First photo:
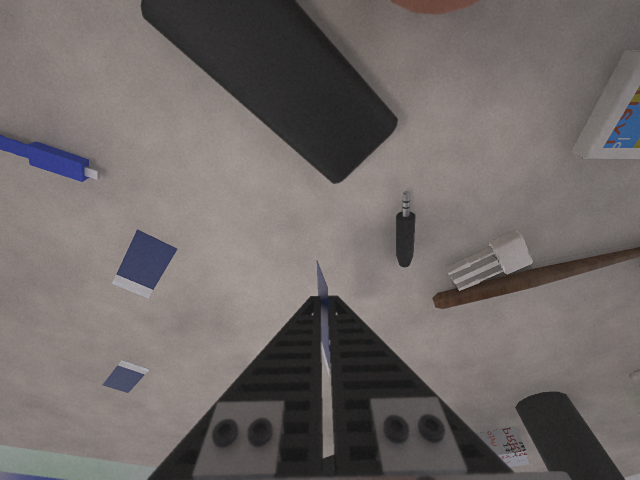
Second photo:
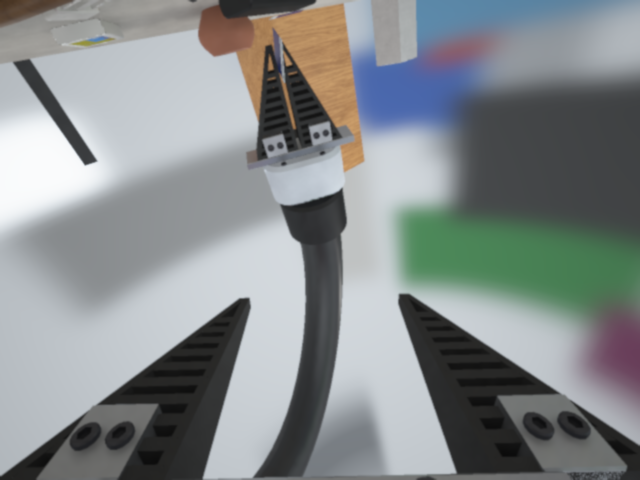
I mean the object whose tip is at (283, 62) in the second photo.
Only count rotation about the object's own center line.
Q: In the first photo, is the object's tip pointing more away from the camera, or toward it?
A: Away
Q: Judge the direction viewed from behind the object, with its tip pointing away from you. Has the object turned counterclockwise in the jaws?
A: Yes
